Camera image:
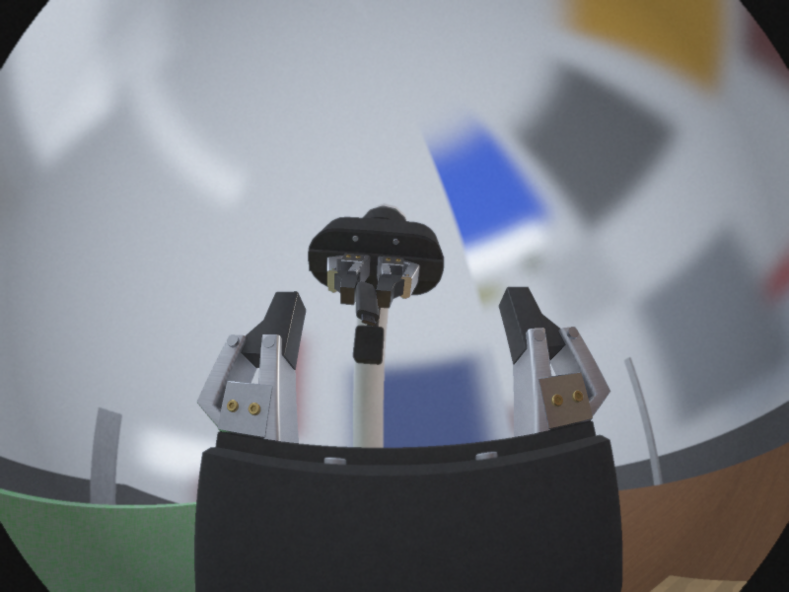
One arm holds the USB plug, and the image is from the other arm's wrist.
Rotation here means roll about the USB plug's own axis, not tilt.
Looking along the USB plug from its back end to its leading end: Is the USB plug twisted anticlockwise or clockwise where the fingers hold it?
anticlockwise
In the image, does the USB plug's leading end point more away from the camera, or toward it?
toward
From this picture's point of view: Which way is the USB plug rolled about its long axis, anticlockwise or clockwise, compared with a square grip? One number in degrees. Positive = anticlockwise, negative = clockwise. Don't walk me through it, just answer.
-19
